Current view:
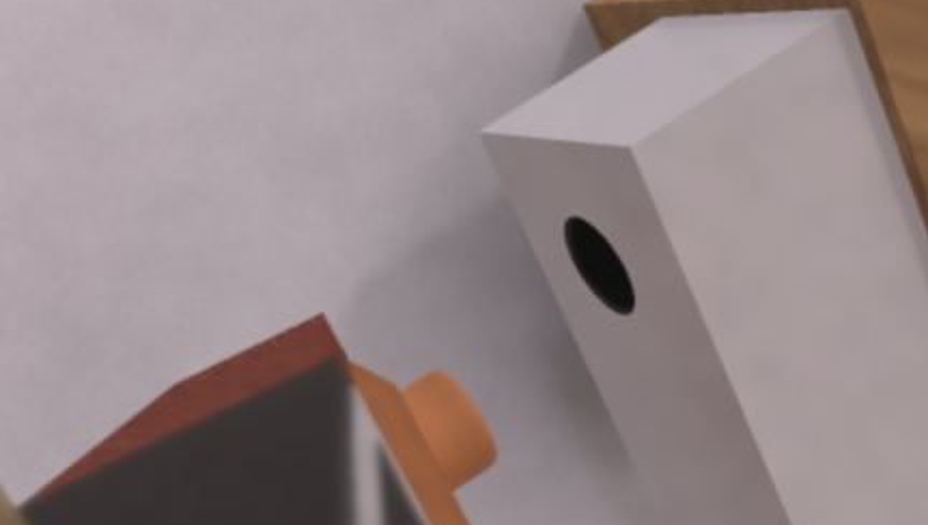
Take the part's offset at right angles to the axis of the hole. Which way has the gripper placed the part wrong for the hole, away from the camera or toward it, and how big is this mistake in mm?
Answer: Toward the camera, 9 mm.

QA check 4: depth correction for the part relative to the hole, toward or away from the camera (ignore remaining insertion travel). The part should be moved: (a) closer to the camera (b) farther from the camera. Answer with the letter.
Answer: b

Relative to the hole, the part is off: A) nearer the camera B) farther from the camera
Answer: A

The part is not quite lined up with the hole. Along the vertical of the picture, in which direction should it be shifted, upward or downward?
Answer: Upward

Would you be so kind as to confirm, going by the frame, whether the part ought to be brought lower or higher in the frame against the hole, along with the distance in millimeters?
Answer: Higher, 4 mm
